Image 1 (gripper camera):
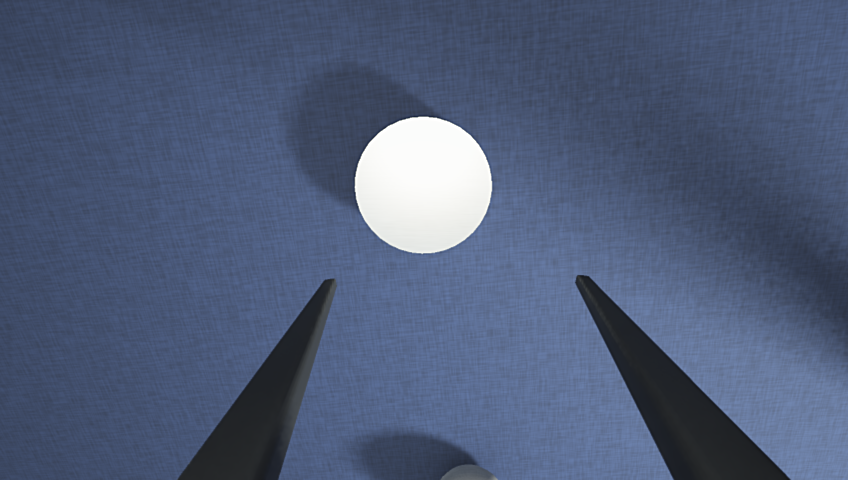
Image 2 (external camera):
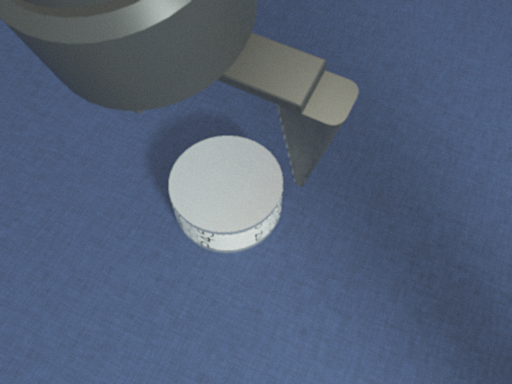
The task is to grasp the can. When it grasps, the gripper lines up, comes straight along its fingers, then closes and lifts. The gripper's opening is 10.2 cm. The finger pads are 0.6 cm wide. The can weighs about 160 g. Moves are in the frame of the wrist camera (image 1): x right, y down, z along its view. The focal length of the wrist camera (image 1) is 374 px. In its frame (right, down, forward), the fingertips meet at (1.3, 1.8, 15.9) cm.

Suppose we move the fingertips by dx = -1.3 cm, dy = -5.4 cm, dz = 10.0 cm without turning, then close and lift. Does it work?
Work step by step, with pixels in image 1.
Open fingertips: (351, 189) and (497, 186)
Their height above the table: 0.8 cm
Way in: clear.
The fingers overlap it by 2.8 cm from their tips.
Width at the pads: 8.4 cm
Once gripped, the pads press on it about 5° from head-on.
Weight: about 160 g
Center of mass: (423, 184)
The pads can hold that.
Answer: Yes.

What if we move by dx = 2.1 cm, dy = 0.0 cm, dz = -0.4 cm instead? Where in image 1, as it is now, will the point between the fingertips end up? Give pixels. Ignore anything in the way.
(505, 282)

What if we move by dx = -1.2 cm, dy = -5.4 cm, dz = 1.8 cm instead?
(427, 162)
